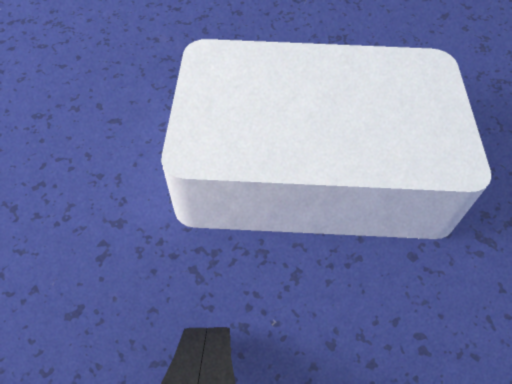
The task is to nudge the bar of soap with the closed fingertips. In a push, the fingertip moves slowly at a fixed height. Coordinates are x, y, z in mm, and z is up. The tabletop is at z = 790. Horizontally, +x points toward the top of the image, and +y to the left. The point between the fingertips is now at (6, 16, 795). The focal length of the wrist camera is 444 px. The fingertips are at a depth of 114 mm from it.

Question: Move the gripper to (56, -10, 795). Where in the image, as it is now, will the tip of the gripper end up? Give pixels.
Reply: (297, 177)

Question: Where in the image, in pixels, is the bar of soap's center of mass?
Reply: (316, 135)

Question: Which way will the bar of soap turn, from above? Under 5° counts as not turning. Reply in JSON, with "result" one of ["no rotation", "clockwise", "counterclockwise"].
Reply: {"result": "no rotation"}
